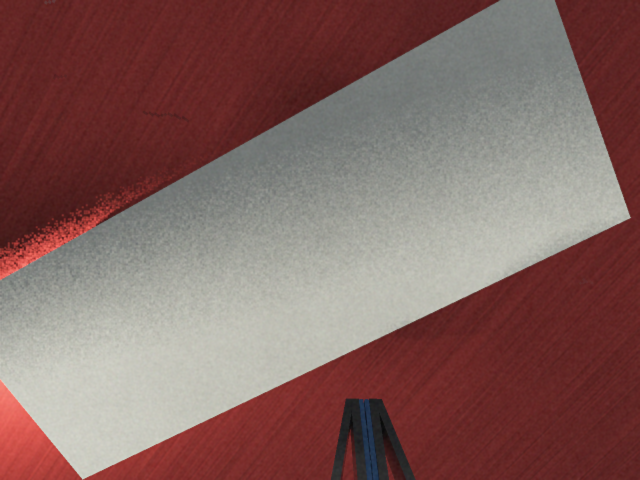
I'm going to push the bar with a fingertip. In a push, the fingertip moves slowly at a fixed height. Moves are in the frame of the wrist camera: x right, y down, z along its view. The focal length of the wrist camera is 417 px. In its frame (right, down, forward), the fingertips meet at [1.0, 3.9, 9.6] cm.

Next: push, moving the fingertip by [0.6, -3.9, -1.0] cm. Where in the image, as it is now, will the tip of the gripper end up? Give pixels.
[399, 237]

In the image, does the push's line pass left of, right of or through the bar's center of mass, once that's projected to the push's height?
Right of it

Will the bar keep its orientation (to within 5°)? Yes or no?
No
